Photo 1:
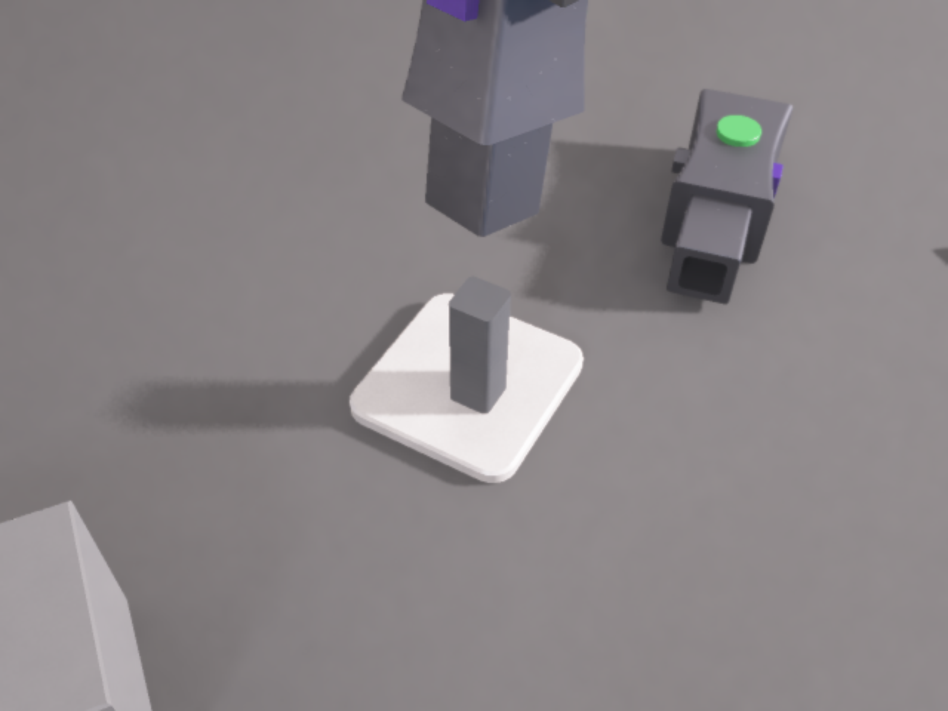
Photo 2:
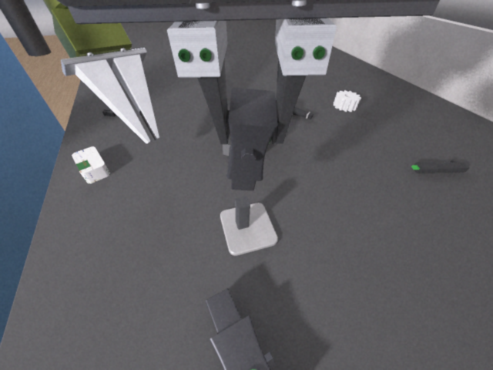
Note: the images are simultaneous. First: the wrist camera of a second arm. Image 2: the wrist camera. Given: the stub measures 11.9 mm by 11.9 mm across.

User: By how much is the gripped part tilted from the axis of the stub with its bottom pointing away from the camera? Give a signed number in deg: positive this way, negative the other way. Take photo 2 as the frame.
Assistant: 10.8
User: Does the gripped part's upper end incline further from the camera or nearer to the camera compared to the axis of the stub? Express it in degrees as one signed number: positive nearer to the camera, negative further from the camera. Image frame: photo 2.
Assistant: 10.8
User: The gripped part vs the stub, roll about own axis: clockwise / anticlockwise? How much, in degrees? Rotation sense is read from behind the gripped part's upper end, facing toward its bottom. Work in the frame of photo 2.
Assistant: 17.3° clockwise
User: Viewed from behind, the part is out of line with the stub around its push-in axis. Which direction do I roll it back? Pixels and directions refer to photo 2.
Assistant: Counterclockwise
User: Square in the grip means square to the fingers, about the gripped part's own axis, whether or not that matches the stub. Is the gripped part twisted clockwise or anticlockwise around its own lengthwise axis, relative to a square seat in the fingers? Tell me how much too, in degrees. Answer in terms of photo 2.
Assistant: 0.9° clockwise
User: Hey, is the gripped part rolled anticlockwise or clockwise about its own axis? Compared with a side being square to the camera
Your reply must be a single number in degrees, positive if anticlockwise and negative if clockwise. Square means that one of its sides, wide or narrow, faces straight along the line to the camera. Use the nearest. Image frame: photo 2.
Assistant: 4.8
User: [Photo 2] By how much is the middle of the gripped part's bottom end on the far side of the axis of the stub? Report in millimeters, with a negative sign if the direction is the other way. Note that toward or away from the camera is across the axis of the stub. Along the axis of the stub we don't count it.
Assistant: 0
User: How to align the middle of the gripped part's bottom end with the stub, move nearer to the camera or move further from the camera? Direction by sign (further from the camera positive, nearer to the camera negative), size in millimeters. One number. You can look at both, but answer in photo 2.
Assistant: 0
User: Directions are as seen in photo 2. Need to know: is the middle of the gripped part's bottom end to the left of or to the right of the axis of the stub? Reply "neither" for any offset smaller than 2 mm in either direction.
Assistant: neither
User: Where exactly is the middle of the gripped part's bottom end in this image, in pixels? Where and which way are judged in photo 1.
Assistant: x=481, y=207
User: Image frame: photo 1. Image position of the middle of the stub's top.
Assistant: x=479, y=298
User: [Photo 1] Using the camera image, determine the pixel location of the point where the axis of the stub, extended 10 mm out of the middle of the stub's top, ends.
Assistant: x=480, y=268
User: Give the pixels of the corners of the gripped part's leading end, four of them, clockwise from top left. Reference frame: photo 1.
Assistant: x=422, y=201, x=482, y=178, x=541, y=213, x=481, y=239
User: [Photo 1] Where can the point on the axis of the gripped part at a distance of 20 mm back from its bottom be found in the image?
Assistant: x=491, y=122
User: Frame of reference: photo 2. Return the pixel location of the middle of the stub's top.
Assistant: x=242, y=202
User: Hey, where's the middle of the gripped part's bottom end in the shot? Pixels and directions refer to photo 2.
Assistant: x=242, y=180
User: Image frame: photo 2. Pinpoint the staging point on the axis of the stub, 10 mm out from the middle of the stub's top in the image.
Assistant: x=242, y=194
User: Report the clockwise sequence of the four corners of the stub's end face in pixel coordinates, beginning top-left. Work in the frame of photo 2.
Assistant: x=234, y=198, x=247, y=195, x=250, y=205, x=238, y=208
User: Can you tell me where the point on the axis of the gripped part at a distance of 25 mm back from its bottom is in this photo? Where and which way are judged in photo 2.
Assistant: x=245, y=162
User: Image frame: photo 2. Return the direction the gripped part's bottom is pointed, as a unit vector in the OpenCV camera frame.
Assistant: [-0.09, 0.55, 0.83]
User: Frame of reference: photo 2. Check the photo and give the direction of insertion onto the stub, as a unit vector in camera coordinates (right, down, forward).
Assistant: [-0.03, 0.70, 0.72]
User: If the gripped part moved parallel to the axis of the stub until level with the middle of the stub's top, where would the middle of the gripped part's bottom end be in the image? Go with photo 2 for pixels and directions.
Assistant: x=242, y=202
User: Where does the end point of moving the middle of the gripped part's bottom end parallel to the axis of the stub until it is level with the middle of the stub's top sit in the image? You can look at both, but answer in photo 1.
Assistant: x=480, y=298
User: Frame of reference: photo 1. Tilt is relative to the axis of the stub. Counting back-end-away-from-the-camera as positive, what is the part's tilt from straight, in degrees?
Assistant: 10.2 degrees
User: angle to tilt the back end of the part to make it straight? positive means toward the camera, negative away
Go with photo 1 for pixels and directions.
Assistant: +10.2°
